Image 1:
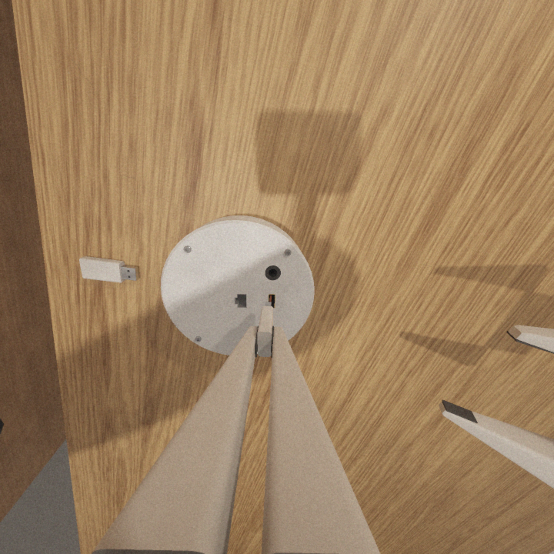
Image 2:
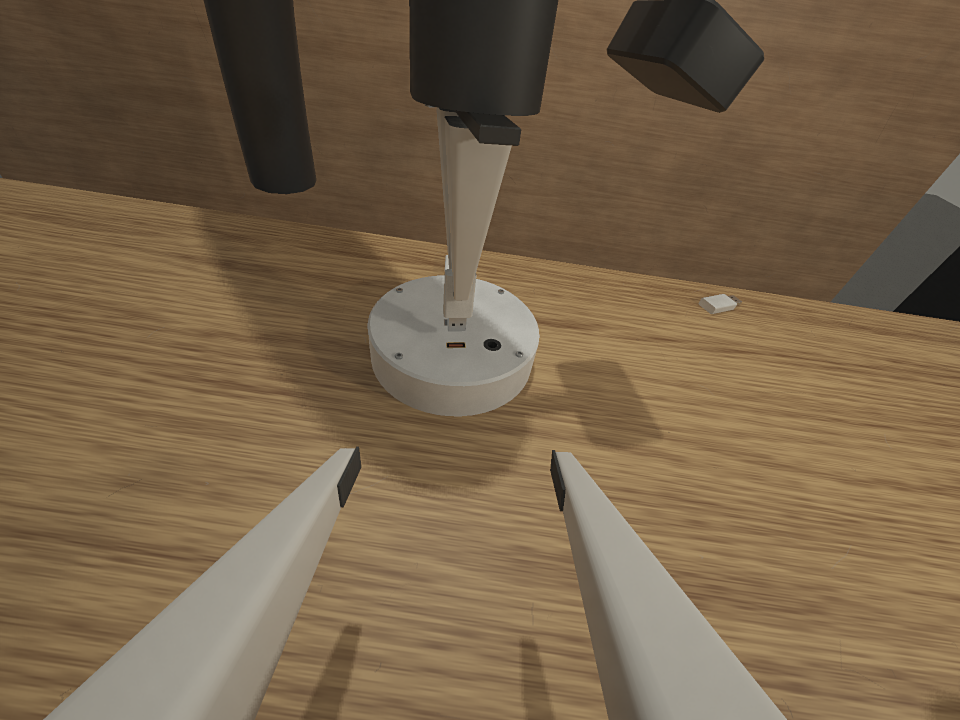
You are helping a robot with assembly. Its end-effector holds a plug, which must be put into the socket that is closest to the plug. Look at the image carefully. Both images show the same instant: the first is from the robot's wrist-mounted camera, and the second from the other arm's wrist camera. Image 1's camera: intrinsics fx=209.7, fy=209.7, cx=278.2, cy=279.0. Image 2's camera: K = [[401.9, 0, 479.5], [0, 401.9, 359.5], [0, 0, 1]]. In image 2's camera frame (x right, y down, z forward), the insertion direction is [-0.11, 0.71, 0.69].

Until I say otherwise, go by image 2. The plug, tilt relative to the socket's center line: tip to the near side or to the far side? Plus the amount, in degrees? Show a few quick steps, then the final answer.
If it were straight, the plug would be seen about 50° from end-on
It's seen about 55° from end-on
Its tail end leans 55 - 50 = 5° to the far side, so its tip points to the near side
Answer: Near side, 5 deg

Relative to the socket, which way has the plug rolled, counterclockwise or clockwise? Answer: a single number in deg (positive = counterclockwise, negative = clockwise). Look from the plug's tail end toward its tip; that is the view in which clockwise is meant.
+2

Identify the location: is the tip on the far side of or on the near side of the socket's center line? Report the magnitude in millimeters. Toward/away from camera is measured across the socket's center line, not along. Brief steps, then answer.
Image 2: tip at (456, 329), socket at (456, 345)
Image 1: tip at (268, 308), socket at (271, 301)
Let g be the gap along the axis, d the offset away from image 2's camera, and s the offset to the right in image 2
s ≈ -0.7 mm
In image 2 it looks 10.5 mm out along the axis: 0.74 g + 0.67 d = 10.5
In image 1 it looks -3.1 mm across the axis (right is positive): -0.97 d + 0.26 s = -3.1
Solving: g = 11.5 mm, d = 3.0 mm
Answer: Far side, 3.0 mm

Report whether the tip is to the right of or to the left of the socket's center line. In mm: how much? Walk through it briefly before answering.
Tip at (456, 329), socket at (456, 345)
Gap along the axis ≈ 11.4 mm
Pushed straight in, it lands at (455, 342)
Its miss has a component of 1.0 px left
Scale that way ≈ 1.45 px/mm
Offset = 1.0 / 1.45 = 0.7 mm
Answer: Left, 0.7 mm
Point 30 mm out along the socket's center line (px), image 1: (273, 321)
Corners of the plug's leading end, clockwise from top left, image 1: (265, 301), (271, 301), (271, 315), (265, 314)
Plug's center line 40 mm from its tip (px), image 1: (264, 341)
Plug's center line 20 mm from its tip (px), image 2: (458, 304)
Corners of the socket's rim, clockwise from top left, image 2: (446, 342), (464, 342), (465, 347), (447, 347)
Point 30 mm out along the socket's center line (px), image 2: (459, 310)
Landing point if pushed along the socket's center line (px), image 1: (268, 301)
